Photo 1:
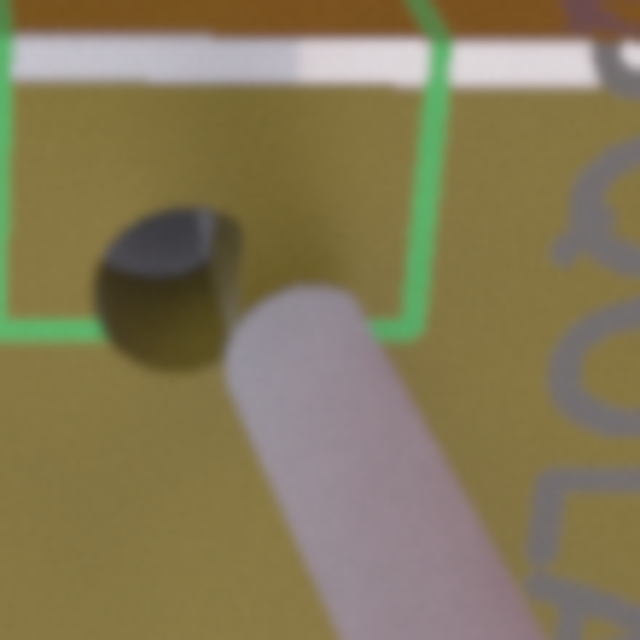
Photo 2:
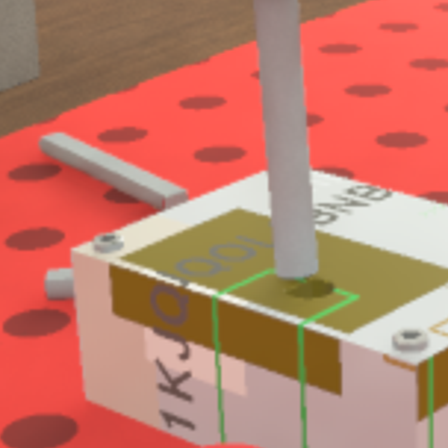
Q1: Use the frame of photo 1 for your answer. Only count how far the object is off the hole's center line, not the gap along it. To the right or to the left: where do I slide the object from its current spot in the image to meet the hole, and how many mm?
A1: To the left, 5 mm

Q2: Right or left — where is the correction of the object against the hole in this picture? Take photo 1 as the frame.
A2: Left

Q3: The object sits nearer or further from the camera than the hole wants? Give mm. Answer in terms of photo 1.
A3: Further, 5 mm.

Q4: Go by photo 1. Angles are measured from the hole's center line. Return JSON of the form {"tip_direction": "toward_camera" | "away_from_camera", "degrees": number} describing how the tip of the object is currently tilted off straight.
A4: {"tip_direction": "toward_camera", "degrees": 4}

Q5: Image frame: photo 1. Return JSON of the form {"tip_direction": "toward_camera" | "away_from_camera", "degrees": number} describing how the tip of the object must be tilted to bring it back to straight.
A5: {"tip_direction": "away_from_camera", "degrees": 4}

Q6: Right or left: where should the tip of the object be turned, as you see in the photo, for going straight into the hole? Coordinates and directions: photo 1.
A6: right

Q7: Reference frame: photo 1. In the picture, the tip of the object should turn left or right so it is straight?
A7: right

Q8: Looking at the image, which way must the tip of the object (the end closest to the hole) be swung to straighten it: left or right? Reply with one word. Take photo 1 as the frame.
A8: right
